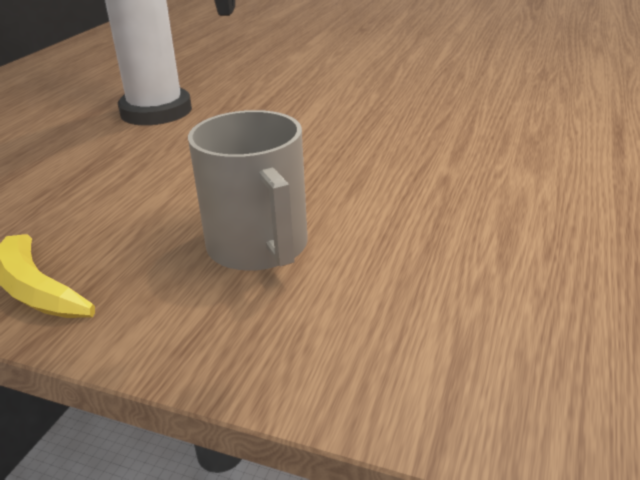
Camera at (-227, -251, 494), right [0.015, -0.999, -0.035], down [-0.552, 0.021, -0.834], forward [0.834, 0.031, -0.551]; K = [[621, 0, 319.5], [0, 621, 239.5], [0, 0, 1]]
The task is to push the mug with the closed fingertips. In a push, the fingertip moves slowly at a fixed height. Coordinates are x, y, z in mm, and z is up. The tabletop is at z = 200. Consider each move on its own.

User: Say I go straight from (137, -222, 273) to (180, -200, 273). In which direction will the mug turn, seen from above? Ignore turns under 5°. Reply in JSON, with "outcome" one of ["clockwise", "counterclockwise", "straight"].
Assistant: {"outcome": "straight"}

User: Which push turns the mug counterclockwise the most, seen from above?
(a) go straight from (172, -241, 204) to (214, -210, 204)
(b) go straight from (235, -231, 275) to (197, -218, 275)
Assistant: (a)

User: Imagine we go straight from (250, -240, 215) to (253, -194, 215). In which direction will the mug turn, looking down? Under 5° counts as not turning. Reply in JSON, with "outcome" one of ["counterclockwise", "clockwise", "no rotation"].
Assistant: {"outcome": "counterclockwise"}

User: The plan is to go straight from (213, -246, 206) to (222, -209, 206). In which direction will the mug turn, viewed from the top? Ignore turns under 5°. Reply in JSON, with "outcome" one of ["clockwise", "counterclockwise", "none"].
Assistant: {"outcome": "counterclockwise"}

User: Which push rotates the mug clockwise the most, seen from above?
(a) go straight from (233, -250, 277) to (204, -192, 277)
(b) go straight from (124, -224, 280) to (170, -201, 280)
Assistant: (a)
